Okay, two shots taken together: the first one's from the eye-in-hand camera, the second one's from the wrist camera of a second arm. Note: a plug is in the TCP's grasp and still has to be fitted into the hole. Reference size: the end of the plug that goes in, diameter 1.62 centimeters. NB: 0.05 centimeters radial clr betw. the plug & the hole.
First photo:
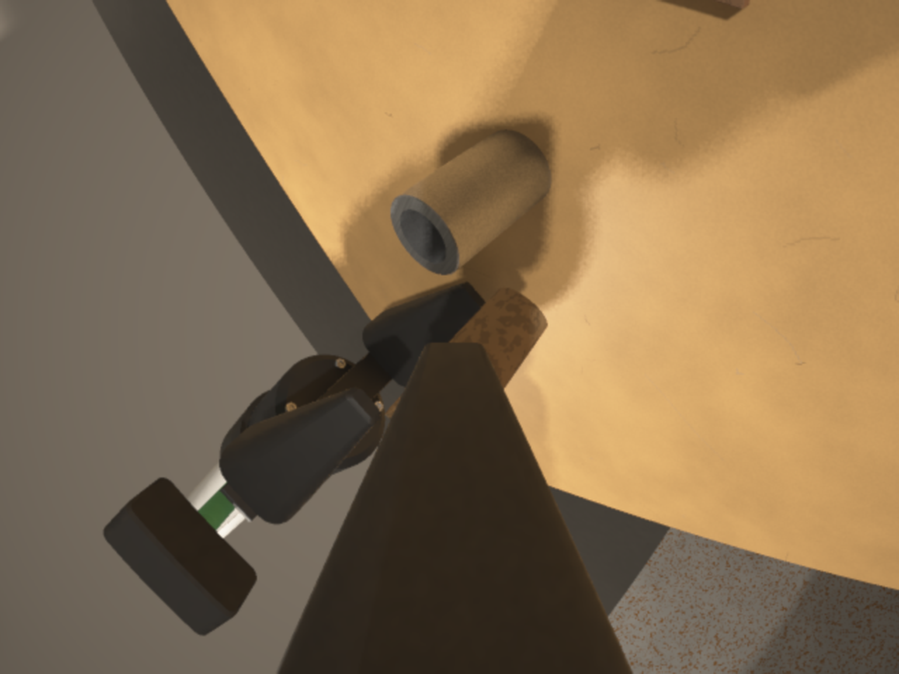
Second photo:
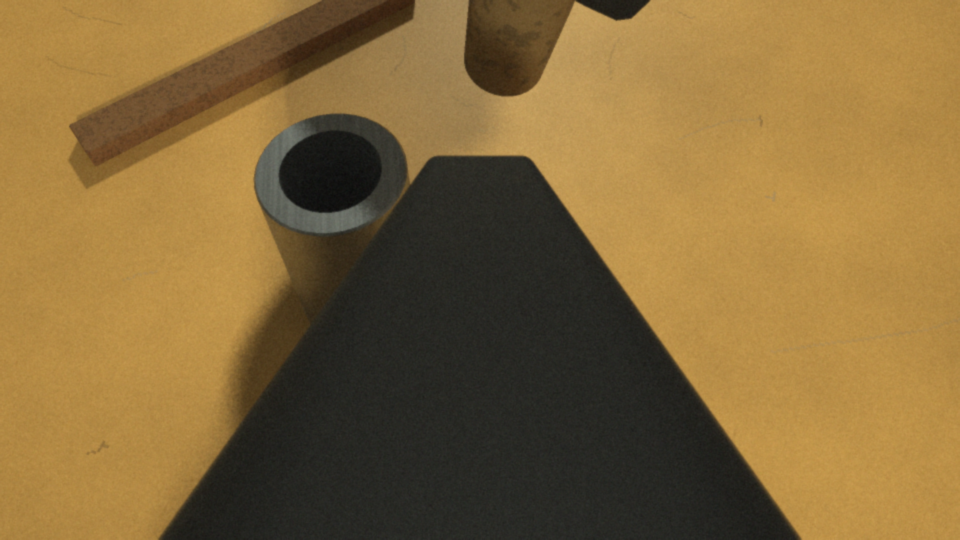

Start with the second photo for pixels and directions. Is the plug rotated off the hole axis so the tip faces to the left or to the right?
Left

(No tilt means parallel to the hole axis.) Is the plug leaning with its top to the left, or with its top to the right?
Top to the right

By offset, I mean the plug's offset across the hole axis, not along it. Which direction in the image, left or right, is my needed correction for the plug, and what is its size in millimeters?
Left, 31 mm

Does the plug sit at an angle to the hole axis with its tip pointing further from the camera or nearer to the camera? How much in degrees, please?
11° further

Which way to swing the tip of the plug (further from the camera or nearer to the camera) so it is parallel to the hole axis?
Nearer

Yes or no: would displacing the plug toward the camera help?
Yes

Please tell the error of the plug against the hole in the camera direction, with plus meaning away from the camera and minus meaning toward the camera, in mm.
+17 mm
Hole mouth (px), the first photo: (422, 237)
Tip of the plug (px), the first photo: (522, 308)
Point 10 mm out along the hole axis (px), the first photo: (395, 257)
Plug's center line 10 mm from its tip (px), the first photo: (496, 341)
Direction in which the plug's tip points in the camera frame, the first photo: [0.63, -0.74, 0.24]
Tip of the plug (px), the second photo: (503, 61)
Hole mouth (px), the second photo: (330, 170)
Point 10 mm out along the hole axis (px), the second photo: (319, 131)
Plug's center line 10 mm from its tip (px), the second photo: (513, 26)
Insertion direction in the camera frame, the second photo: [0.01, 0.51, 0.86]
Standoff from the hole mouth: 4 mm
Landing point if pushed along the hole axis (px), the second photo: (503, 76)
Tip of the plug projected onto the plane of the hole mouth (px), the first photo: (531, 299)

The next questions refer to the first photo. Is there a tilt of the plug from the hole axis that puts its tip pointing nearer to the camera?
Yes

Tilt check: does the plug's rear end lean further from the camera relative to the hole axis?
Yes
